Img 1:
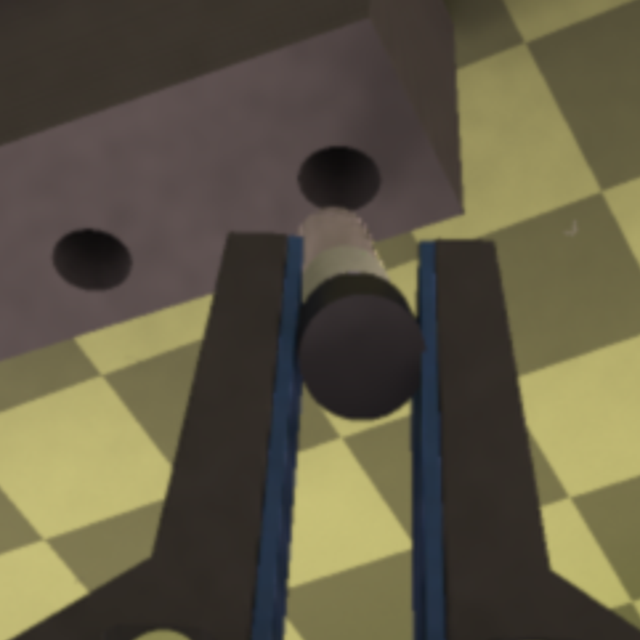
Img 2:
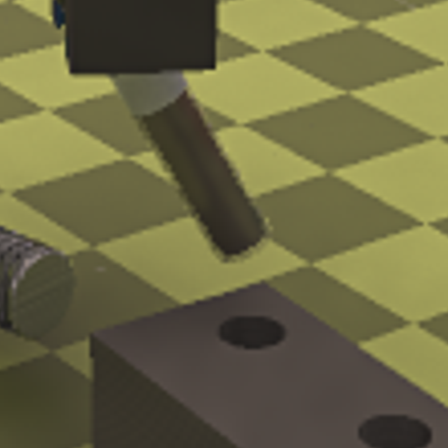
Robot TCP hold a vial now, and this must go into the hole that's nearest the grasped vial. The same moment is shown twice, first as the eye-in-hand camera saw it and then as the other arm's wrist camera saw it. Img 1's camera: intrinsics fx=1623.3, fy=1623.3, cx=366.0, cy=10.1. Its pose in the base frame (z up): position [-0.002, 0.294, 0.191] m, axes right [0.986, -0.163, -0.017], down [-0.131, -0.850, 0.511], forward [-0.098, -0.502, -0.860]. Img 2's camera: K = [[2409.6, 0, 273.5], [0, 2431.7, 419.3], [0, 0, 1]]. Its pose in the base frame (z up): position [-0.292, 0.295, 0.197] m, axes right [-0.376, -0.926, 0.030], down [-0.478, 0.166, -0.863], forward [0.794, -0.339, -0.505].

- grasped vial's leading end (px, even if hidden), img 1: (332,244)
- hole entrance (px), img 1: (339,179)
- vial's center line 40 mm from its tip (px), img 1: (355,330)
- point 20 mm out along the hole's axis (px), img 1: (333,296)
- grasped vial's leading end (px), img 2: (245,246)
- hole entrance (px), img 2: (251,331)
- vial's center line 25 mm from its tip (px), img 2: (154,90)
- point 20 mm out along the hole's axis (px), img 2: (255,196)
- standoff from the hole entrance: 13 mm
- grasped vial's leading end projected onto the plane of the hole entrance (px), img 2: (243,333)
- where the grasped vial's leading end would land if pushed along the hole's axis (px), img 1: (336,171)

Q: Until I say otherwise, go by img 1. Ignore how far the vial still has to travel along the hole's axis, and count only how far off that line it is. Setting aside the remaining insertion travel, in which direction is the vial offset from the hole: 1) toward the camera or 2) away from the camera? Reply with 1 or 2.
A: 1

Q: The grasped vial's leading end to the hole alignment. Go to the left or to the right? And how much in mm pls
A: 0 mm

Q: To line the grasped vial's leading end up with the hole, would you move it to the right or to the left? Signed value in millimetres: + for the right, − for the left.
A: 0

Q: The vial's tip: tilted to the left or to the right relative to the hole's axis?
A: left

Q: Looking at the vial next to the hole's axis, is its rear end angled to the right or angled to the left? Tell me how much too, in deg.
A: right, 3.3°

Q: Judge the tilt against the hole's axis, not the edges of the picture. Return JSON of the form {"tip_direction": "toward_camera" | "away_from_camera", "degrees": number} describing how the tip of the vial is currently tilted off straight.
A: {"tip_direction": "away_from_camera", "degrees": 29.0}

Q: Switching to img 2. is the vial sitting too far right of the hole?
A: no

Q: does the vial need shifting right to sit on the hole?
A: yes
